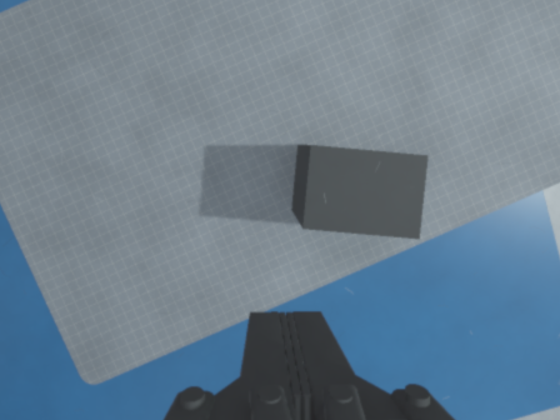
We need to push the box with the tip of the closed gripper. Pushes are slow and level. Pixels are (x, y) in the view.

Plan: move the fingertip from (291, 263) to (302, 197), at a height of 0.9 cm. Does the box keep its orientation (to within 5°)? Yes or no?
No

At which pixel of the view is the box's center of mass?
(351, 186)

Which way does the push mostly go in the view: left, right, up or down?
up
